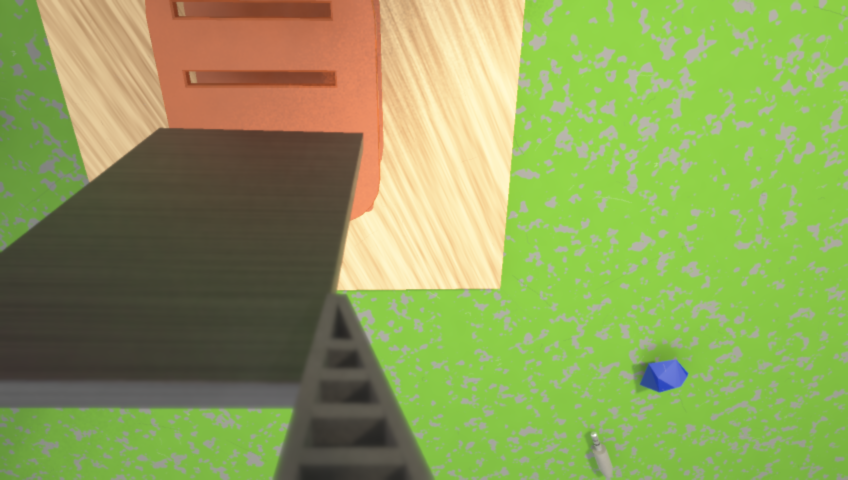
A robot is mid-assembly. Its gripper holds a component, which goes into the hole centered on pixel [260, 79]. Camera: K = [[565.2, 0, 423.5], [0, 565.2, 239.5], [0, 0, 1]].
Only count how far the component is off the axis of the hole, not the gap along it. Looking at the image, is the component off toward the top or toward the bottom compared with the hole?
It's off toward the bottom of the image.
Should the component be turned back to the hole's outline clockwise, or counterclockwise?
counterclockwise
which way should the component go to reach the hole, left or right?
left
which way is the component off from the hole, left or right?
right
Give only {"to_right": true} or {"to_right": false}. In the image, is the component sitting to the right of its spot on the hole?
{"to_right": true}
